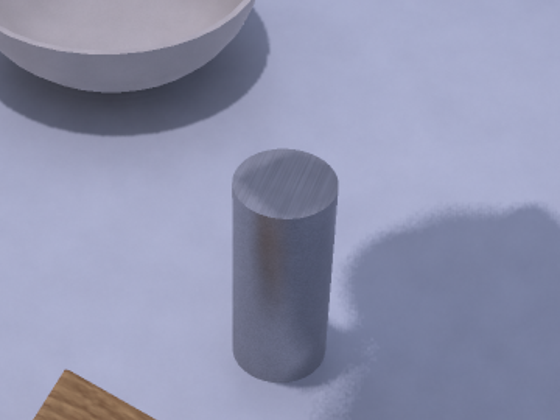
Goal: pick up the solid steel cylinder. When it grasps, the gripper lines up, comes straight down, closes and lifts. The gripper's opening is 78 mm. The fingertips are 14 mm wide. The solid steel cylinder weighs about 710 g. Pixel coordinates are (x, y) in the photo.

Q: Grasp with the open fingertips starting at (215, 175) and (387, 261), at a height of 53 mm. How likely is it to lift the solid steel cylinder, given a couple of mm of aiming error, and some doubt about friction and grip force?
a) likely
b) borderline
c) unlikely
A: b
